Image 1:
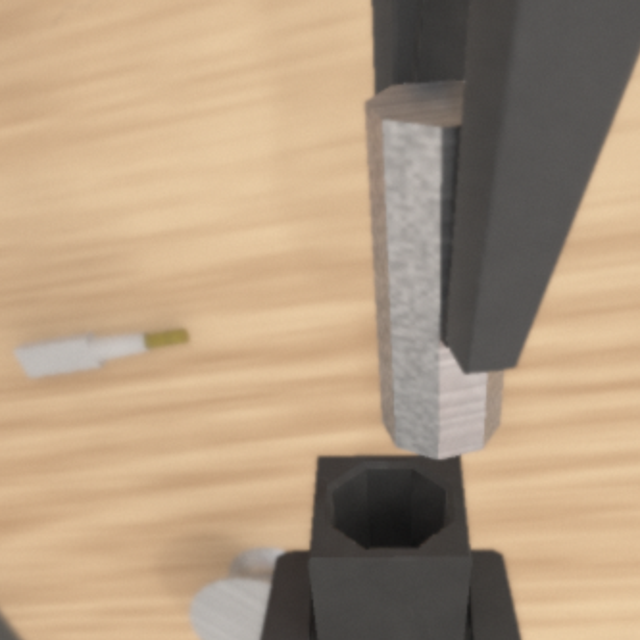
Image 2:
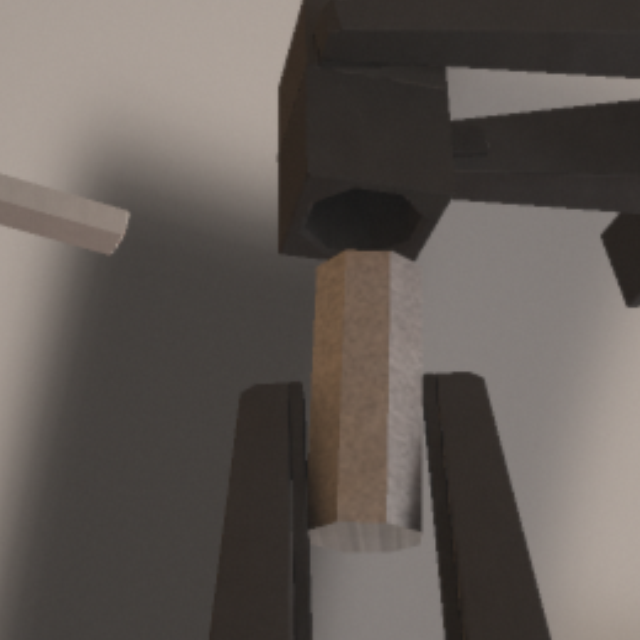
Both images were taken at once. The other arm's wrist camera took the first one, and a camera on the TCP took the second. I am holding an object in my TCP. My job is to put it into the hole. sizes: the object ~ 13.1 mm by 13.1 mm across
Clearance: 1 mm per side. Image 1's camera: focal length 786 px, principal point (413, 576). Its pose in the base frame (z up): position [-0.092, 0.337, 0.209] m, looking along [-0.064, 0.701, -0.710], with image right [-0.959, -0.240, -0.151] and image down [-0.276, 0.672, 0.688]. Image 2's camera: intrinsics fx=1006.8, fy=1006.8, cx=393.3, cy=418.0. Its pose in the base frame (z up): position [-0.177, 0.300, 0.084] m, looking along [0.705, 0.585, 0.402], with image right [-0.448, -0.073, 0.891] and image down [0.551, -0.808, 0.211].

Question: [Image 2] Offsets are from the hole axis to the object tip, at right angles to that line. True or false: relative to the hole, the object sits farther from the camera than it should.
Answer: False
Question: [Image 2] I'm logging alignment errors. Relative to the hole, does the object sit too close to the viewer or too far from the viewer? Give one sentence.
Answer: It sits too close to the viewer.
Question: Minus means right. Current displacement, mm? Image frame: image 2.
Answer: -0.7 mm
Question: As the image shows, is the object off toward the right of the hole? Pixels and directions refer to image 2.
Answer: Yes
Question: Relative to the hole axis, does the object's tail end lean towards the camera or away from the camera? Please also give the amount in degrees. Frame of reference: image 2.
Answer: Away, 0.9 deg
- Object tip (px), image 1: (440, 423)
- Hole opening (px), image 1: (389, 502)
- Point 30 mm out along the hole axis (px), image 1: (387, 285)
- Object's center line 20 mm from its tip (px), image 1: (442, 258)
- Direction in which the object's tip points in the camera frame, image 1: [0.02, 0.69, 0.72]
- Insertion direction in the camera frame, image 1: [-0.01, 0.66, 0.75]
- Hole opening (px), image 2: (363, 226)
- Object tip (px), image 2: (370, 277)
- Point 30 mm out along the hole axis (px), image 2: (370, 428)
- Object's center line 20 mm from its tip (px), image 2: (366, 424)
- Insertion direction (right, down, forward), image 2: [-0.04, -0.92, 0.39]
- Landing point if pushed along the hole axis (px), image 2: (367, 199)
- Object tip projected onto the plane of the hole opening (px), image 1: (437, 496)
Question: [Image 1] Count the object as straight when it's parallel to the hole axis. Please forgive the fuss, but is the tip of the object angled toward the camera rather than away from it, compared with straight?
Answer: Yes
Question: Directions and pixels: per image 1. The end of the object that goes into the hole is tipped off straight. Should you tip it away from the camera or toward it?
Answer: away
